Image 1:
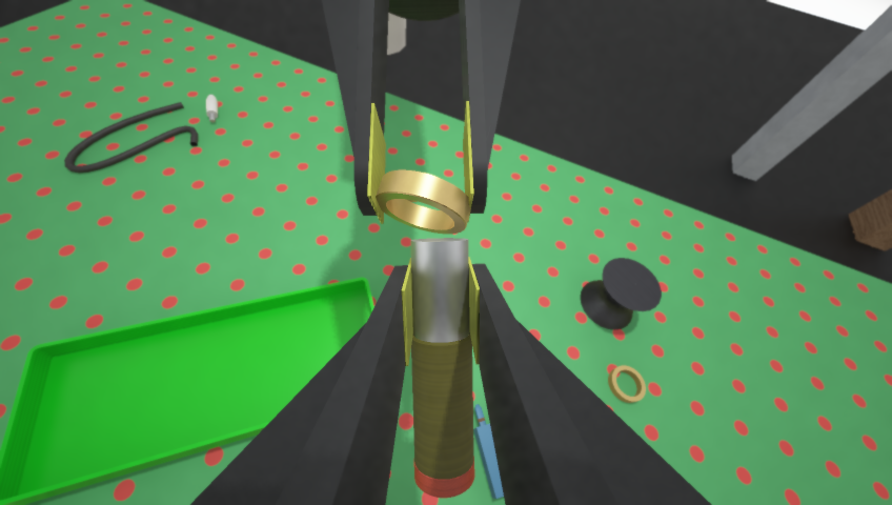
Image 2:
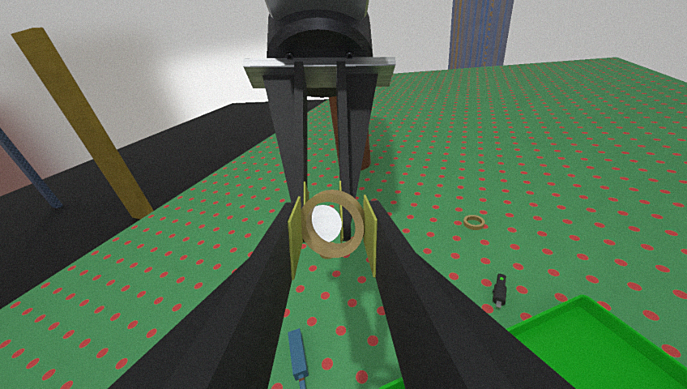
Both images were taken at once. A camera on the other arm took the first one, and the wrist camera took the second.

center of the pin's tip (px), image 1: (439, 239)
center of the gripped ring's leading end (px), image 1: (420, 215)
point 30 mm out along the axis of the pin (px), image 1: (437, 135)
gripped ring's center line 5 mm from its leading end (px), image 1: (425, 200)
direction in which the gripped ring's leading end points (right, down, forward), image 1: [-0.27, 0.93, -0.25]
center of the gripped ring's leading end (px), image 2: (334, 221)
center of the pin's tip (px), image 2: (322, 224)
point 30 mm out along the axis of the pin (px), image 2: (319, 223)
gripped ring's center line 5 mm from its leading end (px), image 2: (331, 225)
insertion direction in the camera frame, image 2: [-0.03, 0.11, 0.99]
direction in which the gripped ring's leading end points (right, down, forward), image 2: [0.25, -0.24, 0.94]
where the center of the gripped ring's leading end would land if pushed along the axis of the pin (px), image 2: (334, 221)
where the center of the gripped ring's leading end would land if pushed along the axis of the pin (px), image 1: (420, 240)
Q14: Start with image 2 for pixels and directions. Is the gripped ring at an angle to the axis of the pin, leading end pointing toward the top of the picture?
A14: yes
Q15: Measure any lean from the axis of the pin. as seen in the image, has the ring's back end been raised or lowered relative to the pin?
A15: it's been lowered.
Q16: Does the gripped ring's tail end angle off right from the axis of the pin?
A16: no
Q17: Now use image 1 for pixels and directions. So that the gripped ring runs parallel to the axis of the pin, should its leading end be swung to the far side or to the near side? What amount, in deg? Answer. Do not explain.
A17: far side, 20.0°
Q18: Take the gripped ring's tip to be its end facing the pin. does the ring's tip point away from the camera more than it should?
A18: no
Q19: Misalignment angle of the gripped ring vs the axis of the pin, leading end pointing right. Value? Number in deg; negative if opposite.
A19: -17.4
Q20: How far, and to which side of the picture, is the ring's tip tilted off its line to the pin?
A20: 17.4° to the left
